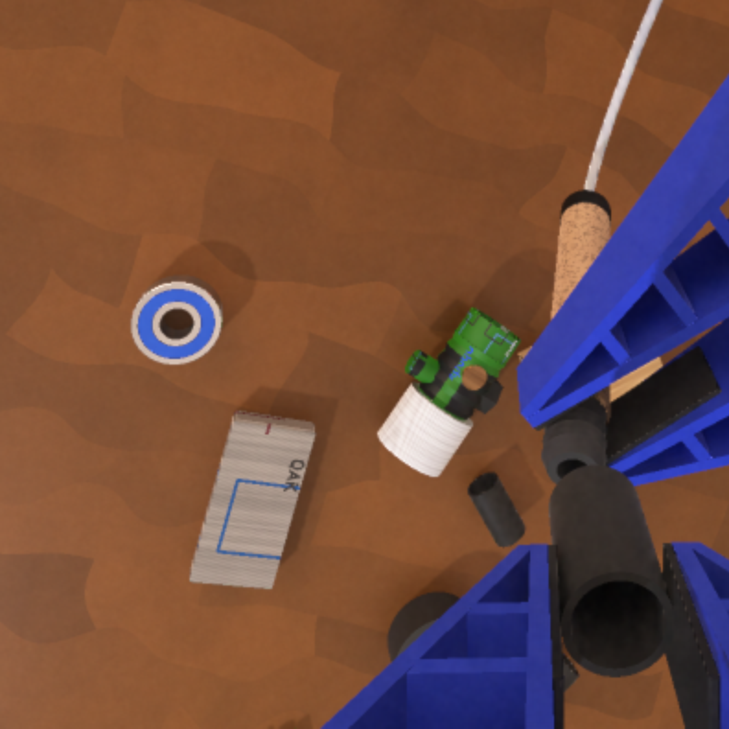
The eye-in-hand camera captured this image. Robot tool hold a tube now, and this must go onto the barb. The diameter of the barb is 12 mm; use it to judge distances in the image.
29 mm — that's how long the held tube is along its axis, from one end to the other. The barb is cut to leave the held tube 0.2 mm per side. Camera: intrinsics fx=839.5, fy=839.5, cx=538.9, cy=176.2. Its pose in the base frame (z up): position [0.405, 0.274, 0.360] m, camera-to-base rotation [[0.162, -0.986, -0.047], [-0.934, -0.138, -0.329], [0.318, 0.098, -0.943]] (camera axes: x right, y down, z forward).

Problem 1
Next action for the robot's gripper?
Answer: Tilt the tube's tail end 7° left and 21° away from the camera, pivoting on its leading end. Move the tube 3.8 mm left and 6.6 mm away from the camera. Then slide it straight on.
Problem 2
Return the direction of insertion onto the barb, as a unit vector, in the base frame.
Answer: [0.44, -0.29, -0.85]
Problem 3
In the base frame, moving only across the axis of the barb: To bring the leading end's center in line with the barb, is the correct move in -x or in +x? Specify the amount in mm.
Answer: -x, 6.4 mm
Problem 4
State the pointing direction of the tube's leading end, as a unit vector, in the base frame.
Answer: [0.08, -0.26, -0.96]
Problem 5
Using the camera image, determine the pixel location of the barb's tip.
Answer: (573, 471)
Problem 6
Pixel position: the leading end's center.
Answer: (593, 507)
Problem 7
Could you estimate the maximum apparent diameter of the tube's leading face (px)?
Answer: 91 px
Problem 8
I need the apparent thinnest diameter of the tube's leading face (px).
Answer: 84 px
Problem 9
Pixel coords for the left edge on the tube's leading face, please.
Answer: (548, 507)
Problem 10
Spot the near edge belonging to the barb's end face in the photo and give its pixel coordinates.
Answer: (573, 452)
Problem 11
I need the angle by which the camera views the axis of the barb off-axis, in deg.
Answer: 48°
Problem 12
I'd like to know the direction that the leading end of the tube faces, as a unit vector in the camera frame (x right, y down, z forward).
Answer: [-0.04, -0.14, 0.99]
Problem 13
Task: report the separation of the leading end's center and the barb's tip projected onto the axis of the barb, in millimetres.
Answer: 13.2 mm
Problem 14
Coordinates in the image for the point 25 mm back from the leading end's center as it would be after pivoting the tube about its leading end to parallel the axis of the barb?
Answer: (590, 657)
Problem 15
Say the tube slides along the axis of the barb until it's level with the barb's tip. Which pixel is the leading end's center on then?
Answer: (595, 445)
